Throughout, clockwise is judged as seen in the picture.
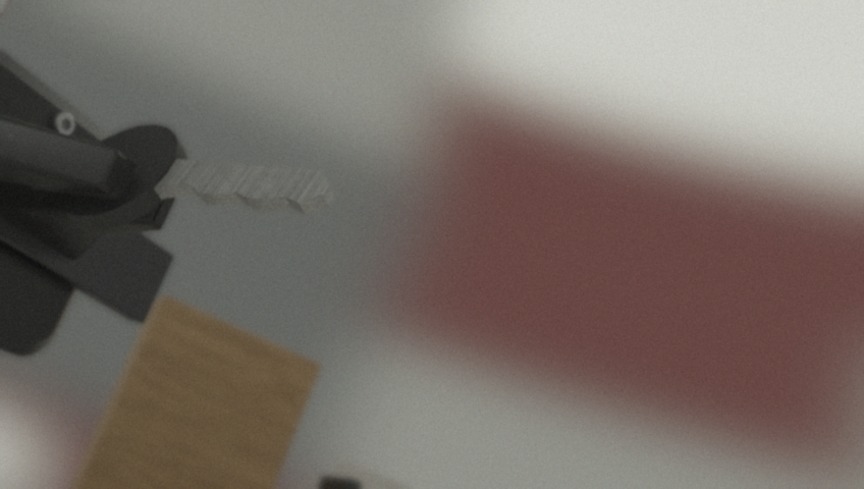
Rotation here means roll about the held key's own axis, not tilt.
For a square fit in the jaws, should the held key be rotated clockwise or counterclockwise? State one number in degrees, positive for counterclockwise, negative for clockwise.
16.5

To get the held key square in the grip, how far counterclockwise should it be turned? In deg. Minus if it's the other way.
16.5
